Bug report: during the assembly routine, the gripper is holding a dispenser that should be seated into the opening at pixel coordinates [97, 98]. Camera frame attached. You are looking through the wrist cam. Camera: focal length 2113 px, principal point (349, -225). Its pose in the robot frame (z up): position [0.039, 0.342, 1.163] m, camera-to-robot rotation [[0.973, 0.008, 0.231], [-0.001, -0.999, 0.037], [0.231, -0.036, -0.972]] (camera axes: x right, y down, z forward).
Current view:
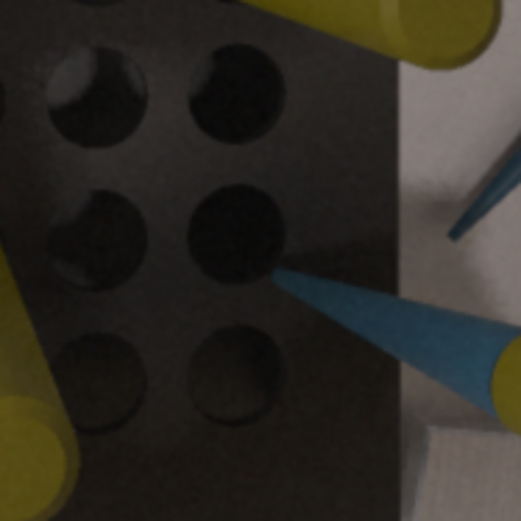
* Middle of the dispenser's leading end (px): (279, 276)
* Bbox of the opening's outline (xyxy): [46, 47, 148, 149]
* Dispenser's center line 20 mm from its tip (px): (373, 315)
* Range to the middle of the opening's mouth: 21.8 cm
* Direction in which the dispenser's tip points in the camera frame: [-0.46, 0.03, 0.89]
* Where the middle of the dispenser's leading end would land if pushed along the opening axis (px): (267, 265)
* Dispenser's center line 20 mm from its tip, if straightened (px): (322, 319)
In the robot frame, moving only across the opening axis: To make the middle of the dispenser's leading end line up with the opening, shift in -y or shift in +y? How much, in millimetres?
18 mm +y
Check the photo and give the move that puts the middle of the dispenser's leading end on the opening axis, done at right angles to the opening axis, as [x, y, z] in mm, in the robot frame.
[-17.6, 17.6, 0.0]
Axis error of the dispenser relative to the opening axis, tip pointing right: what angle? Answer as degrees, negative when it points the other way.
-14
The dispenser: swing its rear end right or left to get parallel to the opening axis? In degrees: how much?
14° left
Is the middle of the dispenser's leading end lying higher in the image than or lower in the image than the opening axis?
Lower
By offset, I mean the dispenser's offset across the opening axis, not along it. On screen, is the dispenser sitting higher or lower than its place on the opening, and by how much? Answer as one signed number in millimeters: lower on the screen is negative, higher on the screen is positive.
-18 mm
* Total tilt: 14°
